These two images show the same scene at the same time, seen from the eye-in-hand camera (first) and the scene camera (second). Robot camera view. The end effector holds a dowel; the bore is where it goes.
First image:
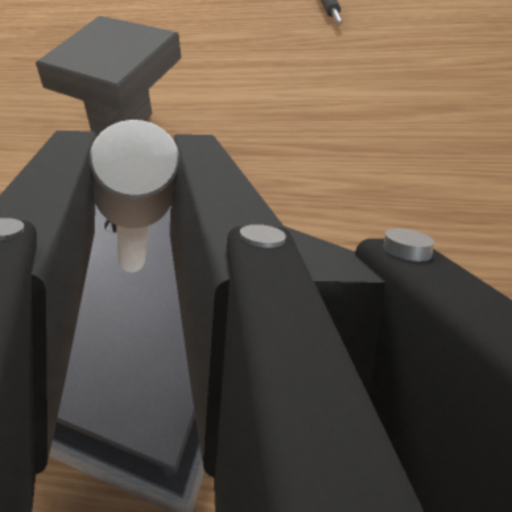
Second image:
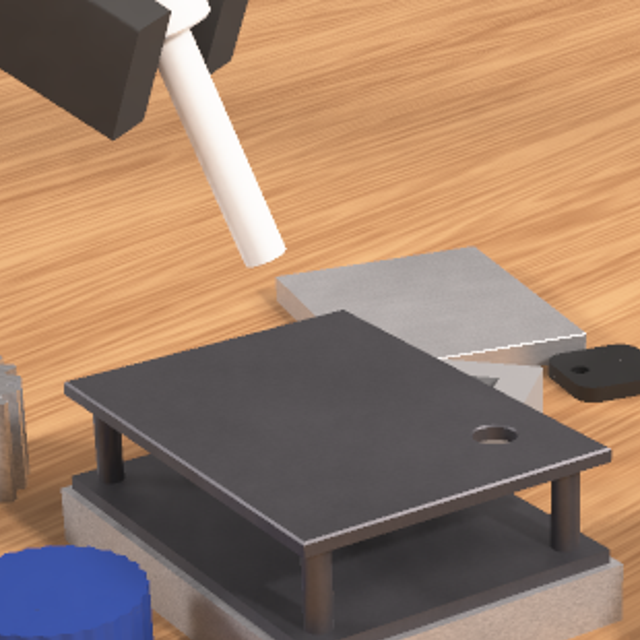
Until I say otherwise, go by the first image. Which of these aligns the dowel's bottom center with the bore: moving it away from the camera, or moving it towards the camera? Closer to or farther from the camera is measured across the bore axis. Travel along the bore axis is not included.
Away

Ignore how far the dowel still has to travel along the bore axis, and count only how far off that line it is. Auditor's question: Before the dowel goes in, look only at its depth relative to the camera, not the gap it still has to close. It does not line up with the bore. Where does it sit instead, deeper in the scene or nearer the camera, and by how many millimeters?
Nearer the camera, 40.3 mm
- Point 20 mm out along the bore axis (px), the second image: (493, 325)
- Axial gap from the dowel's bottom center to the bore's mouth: 29.0 mm
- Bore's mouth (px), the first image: (115, 224)
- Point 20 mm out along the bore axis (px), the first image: (105, 185)

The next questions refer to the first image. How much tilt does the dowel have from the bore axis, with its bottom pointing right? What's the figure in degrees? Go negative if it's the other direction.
-5

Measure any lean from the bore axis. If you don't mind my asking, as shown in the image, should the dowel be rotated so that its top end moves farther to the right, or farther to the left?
Its top end should move 5° farther to the left.
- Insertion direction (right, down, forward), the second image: [0.04, 0.90, 0.42]

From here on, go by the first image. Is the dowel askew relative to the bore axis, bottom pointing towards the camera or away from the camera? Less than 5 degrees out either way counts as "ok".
Away

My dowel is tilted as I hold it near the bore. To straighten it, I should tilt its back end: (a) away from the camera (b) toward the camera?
a
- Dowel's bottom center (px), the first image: (131, 258)
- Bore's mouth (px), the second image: (494, 434)
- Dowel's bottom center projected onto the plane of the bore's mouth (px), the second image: (273, 412)
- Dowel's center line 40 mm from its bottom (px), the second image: (170, 42)
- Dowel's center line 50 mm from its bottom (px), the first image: (134, 174)
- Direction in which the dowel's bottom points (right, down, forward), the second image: [0.39, 0.86, 0.34]
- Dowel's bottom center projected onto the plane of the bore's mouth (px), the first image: (145, 317)
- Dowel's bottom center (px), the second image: (265, 257)
